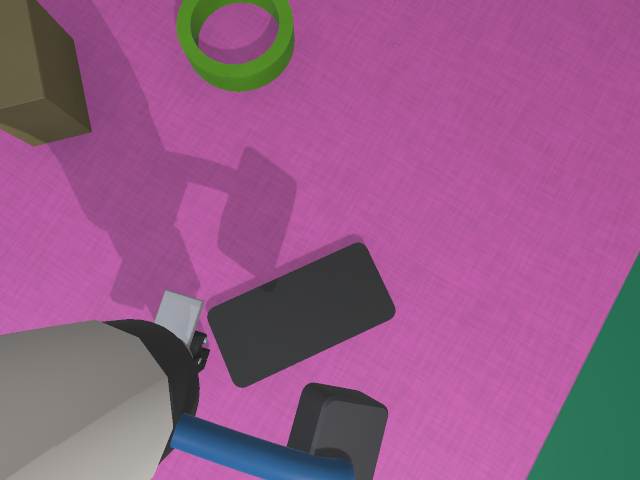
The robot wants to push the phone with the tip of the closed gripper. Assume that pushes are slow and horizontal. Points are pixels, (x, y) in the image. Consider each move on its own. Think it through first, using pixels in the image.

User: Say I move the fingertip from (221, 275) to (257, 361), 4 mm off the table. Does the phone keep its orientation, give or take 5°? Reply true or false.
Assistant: Center of mass: (301, 313)
Looking along the push, its line passes 48 mm right of the center of mass.
Pushing on the right turns it counterclockwise.
Answer: false

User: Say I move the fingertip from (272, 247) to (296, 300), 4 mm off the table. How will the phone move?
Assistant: Center of mass: (301, 313)
The line of the push goes through the center of mass.
That leaves almost no lever to turn it.
Answer: It slides along with almost no turn.

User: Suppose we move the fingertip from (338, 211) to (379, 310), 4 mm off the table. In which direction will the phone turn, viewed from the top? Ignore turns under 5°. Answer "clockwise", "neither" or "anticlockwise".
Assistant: Center of mass: (301, 313)
Looking along the push, its line passes 59 mm left of the center of mass.
Pushing on the left turns it clockwise.
Answer: clockwise

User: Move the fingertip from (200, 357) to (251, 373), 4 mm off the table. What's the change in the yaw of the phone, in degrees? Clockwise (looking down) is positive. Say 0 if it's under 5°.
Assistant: Center of mass: (301, 313)
Looking along the push, its line passes 57 mm right of the center of mass.
Pushing on the right turns it counterclockwise.
Answer: -15

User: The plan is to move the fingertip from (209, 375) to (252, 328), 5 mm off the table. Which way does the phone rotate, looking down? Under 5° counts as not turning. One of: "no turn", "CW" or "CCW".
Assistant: Center of mass: (301, 313)
Looking along the push, its line passes 21 mm left of the center of mass.
Pushing on the left turns it clockwise.
Answer: CW

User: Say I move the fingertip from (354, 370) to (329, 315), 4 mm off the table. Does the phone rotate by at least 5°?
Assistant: Center of mass: (301, 313)
Looking along the push, its line passes 20 mm right of the center of mass.
Pushing on the right turns it counterclockwise.
Answer: Yes
